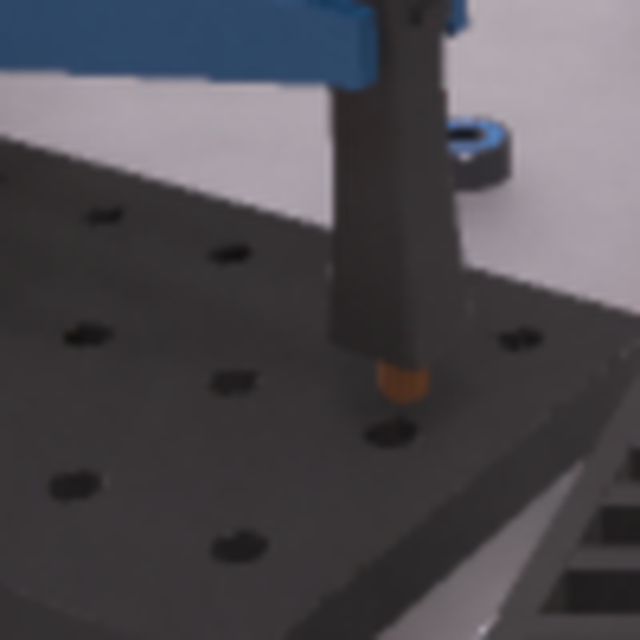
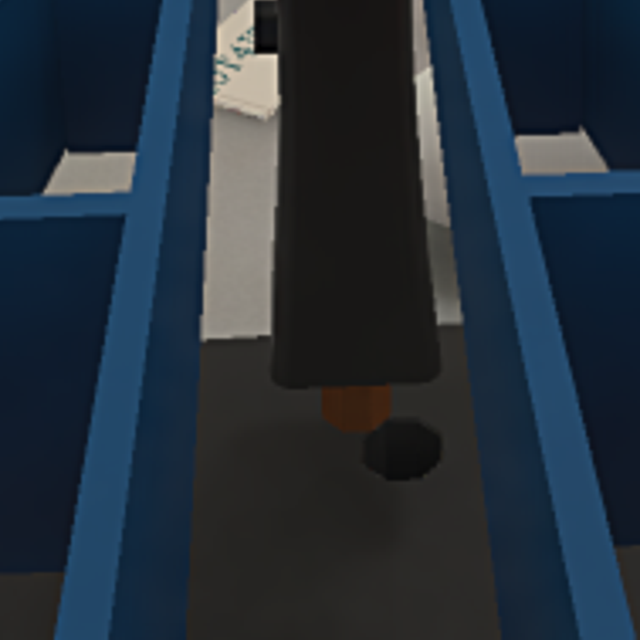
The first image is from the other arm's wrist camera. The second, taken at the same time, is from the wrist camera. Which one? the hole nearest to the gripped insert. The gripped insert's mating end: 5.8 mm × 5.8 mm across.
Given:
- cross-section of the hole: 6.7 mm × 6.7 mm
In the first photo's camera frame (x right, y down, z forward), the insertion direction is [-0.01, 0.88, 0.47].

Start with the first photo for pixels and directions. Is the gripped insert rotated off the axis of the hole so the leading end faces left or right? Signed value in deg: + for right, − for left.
-0.5
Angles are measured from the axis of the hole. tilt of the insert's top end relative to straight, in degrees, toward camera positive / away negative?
+2.5°
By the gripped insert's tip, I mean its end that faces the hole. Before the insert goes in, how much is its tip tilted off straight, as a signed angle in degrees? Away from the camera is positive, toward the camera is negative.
+2.5°
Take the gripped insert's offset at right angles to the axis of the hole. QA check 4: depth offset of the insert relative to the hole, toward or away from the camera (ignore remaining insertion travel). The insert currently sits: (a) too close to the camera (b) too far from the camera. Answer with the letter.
b
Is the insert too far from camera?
Yes
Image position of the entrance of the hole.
(390, 432)
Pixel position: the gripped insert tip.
(405, 389)
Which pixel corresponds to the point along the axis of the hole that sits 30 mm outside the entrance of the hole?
(375, 227)
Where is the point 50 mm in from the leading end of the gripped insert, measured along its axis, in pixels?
(384, 37)
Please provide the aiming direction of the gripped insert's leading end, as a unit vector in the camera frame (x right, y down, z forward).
[-0.03, 0.86, 0.50]
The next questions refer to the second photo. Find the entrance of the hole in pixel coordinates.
(402, 447)
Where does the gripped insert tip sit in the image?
(356, 408)
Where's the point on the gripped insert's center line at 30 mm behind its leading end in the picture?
(346, 104)
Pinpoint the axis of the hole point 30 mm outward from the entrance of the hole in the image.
(385, 157)
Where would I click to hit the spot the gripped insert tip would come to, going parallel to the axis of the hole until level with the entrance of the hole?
(359, 451)
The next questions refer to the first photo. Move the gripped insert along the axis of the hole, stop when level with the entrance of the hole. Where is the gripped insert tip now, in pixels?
(407, 419)
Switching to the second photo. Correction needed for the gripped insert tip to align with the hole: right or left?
Right
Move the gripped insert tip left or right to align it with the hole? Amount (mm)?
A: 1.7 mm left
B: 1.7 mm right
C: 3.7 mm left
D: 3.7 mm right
D
